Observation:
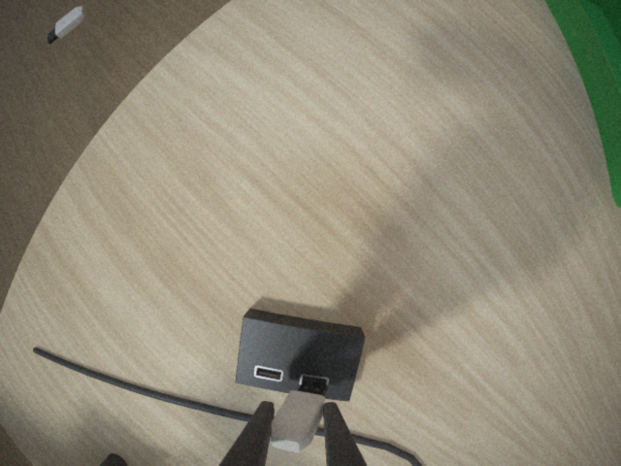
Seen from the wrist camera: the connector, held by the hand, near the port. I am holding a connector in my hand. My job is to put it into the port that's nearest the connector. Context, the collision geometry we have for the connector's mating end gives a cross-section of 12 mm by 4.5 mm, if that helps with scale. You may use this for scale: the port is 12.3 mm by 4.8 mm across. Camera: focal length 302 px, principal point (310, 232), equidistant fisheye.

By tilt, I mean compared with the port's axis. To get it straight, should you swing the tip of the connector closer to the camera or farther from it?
farther
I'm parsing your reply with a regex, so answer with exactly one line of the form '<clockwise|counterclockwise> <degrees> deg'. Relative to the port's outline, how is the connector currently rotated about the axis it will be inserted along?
counterclockwise 10 deg
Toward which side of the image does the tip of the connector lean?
Right
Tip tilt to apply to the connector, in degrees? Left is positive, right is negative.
+17°
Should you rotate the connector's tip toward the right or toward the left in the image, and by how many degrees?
Toward the left, 17°
